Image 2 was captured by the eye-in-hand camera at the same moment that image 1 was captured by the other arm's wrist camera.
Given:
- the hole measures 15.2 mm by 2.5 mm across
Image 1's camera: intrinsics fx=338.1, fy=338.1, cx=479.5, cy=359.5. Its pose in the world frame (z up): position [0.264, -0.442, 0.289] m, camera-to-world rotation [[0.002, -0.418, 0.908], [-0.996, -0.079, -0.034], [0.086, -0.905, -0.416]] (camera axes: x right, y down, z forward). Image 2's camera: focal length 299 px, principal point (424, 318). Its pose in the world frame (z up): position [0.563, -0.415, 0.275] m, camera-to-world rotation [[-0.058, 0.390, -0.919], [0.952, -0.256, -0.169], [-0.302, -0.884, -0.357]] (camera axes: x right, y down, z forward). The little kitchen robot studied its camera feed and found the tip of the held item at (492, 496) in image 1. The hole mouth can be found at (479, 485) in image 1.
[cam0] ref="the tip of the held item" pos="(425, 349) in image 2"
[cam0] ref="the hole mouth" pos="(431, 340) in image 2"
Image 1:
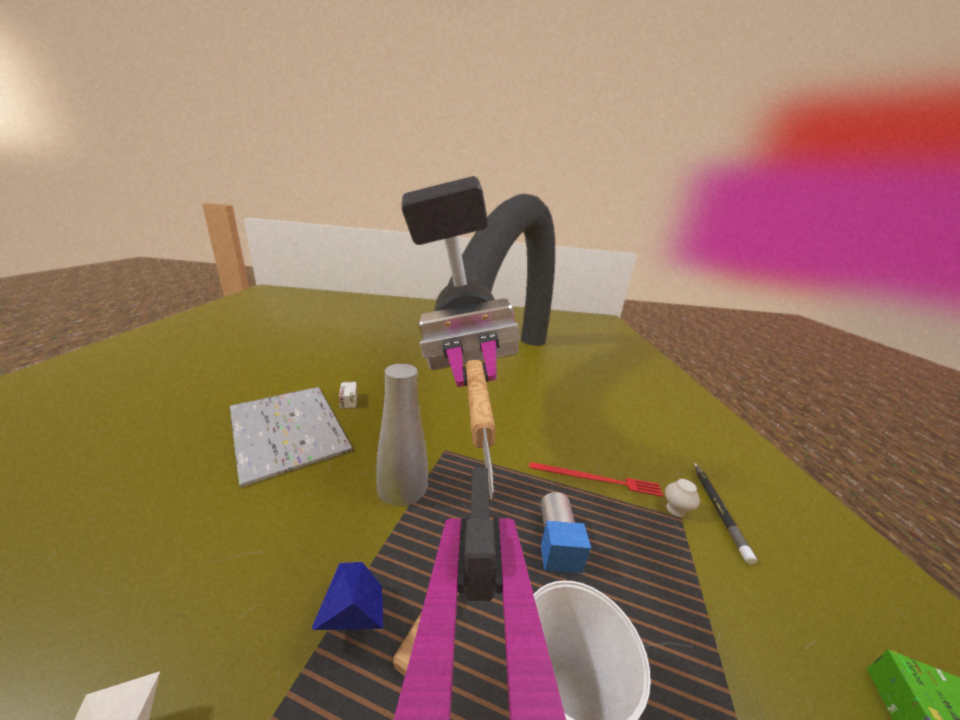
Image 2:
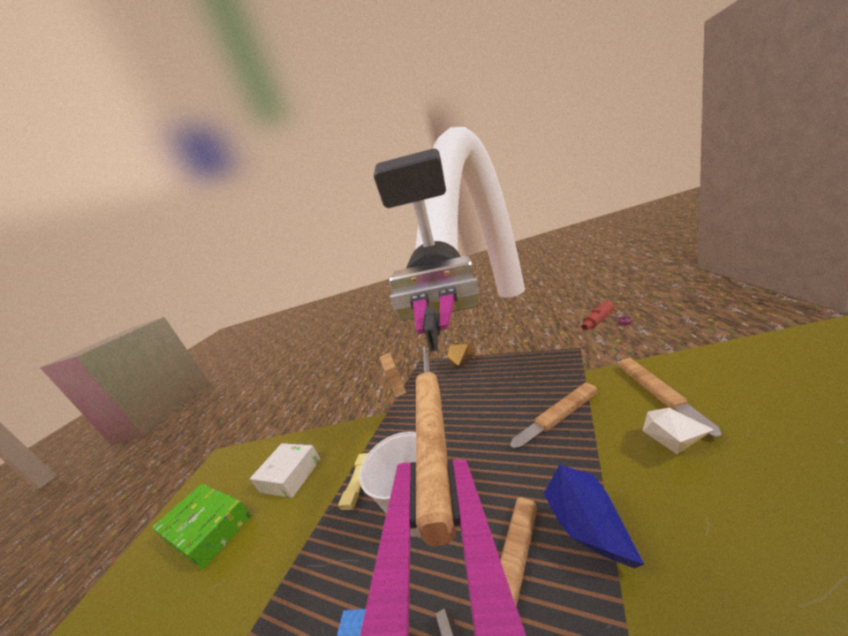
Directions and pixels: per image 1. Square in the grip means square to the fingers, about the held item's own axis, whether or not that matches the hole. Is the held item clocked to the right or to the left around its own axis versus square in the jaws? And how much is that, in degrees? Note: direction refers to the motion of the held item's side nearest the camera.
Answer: 10 deg right
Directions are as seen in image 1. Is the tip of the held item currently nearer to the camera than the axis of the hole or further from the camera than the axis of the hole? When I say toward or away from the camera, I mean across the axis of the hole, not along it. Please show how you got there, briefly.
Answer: Image 1: tip at (492, 496), hole at (479, 485)
Image 2: tip at (425, 349), hole at (431, 340)
Let g be the gap along the axis, d the offset away from image 1's camera, and s the offset to the right in image 1
s ≈ 5.3 mm
In image 1 it looks -4.5 mm out along the axis: 0.69 g - 0.72 d + 0.02 s = -4.5
In image 2 it looks 6.8 mm out along the axis: 0.48 g + 0.85 d + 0.21 s = 6.8
Solving: g = 0.2 mm, d = 6.6 mm
So: further
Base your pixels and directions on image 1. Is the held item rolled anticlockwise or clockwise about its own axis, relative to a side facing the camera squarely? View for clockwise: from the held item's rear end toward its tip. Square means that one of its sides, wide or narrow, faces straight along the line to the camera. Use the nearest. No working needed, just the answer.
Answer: anticlockwise
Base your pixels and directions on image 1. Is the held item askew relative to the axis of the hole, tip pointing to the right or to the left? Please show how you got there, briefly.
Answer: Tip at (492, 496)
50 mm back along its center line: (482, 428)
If it were straight, that would be at (489, 428)
The difference has a component of 6.9 px to the left
At about 1.78 px/mm, that's 6.9 / 1.78 = 3.9 mm
Its rear end leans asin(3.9 / 50) = 4° that way, so its tip points to the right
So: right
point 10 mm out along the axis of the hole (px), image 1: (479, 468)
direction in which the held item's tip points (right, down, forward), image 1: [0.08, 0.40, -0.91]
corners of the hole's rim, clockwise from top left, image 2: (427, 331), (430, 330), (435, 349), (431, 349)
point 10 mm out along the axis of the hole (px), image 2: (430, 347)
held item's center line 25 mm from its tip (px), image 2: (426, 368)
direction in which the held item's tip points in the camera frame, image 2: [-0.02, -0.39, 0.92]
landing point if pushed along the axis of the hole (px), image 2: (425, 349)
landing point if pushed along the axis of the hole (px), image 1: (492, 497)
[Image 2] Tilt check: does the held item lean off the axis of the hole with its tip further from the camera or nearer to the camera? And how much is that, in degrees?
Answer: 1 deg further
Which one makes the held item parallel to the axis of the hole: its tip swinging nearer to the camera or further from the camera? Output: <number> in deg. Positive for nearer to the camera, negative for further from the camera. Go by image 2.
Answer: +1
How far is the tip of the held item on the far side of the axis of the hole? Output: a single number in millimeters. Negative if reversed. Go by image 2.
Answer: +7.7
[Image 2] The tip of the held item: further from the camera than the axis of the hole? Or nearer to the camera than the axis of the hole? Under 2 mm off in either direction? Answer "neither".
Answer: further
